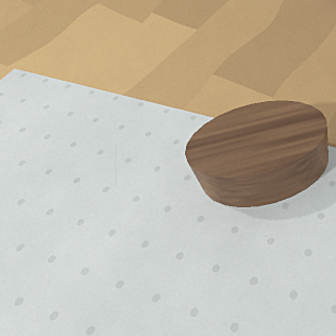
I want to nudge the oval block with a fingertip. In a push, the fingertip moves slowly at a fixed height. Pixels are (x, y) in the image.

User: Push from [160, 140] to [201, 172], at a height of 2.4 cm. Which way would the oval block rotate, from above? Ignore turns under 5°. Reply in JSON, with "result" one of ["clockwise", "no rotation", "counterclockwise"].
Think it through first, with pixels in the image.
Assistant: In the image, it goes mostly right.
The center of mass is at [262, 152]. Projected to the push's height, it's at [260, 143].
The push's line passes below the center of mass.
Pushing right, below the center of mass, turns it counterclockwise.
Answer: {"result": "counterclockwise"}
